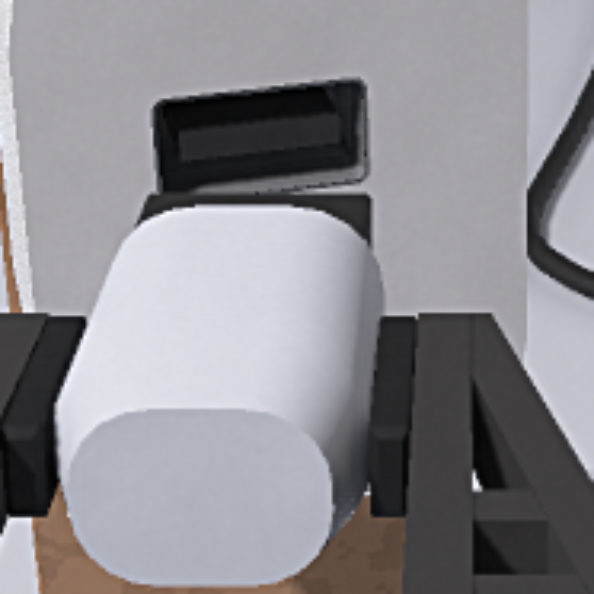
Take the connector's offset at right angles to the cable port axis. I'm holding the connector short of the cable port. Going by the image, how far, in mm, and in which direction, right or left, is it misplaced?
3.2 mm, left

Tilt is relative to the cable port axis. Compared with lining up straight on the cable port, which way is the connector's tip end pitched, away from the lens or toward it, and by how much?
Away from the lens, 11°

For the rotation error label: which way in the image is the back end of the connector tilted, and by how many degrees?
Left, 13°
